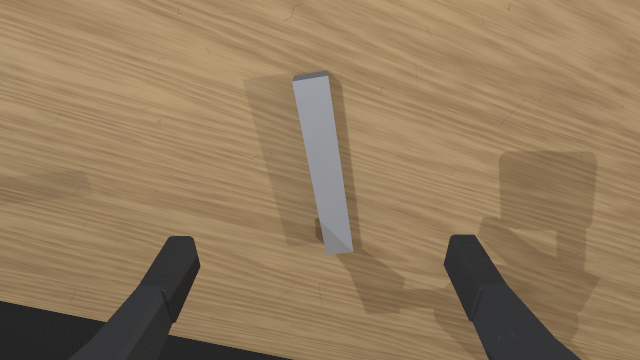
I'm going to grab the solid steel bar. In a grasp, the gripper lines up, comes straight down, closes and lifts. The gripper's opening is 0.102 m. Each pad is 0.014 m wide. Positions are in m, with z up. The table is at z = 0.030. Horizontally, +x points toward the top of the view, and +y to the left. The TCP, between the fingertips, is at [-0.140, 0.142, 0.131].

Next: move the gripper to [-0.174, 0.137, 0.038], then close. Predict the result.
It's held firmly, and lifts cleanly.

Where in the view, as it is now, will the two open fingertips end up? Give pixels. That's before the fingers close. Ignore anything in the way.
[257, 199] and [400, 198]

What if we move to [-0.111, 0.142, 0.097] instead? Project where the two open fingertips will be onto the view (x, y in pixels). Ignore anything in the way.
[210, 154] and [433, 153]

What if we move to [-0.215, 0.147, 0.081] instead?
[236, 287] and [391, 287]
